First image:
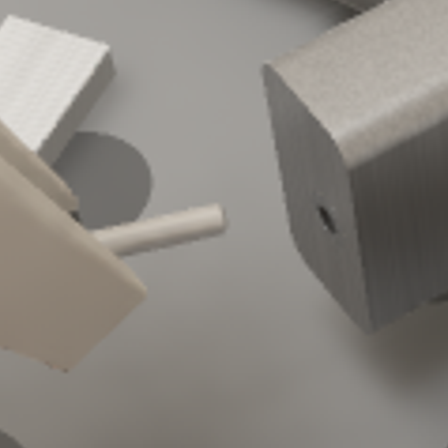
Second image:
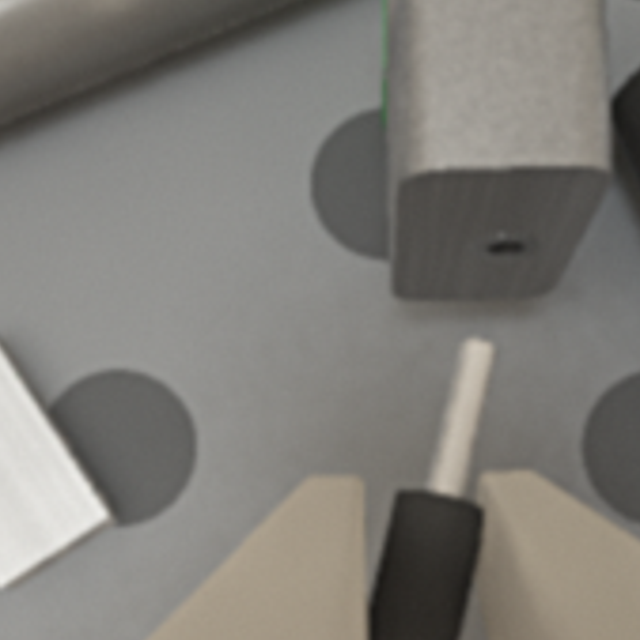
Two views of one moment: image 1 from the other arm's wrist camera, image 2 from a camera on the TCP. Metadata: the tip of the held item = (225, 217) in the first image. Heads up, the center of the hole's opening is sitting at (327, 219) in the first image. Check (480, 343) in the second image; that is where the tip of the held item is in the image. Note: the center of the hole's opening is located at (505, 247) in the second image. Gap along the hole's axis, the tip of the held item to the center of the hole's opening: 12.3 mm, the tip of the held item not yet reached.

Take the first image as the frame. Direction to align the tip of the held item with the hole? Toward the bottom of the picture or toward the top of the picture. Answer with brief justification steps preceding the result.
Tip at (225, 217), hole at (327, 219)
Gap along the axis ≈ 12.3 mm
Pushed straight in, it lands at (307, 174)
Its miss has a component of 49.5 px toward the top of the picture
Scale that way ≈ 7.88 px/mm
Offset = 49.5 / 7.88 = 6.3 mm
Final answer: Down
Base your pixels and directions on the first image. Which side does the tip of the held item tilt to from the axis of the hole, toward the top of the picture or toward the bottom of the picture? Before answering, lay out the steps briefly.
Tip at (225, 217)
10 mm back along its center line: (147, 235)
If it were straight, that would be at (156, 254)
The difference has a component of 20.9 px toward the top of the picture
At about 8.06 px/mm, that's 20.9 / 8.06 = 2.6 mm
Its back end leans asin(2.6 / 10) = 15° that way, so its tip points toward the bottom of the picture
Final answer: Down
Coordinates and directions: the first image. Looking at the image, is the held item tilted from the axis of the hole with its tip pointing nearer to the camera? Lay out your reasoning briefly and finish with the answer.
If it were straight, the held item would be seen about 76° from end-on
It's seen about 82° from end-on
Its back end leans 82 - 76 = 6° further from the camera, so its tip points nearer to the camera
Final answer: Yes
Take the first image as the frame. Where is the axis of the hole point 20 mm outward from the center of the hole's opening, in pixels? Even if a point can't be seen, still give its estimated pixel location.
(193, 291)
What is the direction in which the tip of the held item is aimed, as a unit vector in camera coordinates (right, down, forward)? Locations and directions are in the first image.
[0.95, -0.24, 0.22]
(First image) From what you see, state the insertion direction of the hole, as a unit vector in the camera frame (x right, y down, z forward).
[0.83, -0.48, 0.28]
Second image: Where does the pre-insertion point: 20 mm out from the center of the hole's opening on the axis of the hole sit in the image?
(511, 424)
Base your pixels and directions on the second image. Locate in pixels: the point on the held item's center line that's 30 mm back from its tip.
(415, 616)
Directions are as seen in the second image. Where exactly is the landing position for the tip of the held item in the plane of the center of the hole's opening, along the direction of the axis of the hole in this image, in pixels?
(476, 230)
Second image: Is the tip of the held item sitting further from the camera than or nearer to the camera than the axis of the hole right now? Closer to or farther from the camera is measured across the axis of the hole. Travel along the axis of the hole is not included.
Nearer
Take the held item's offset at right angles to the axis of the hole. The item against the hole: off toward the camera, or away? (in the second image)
toward the camera
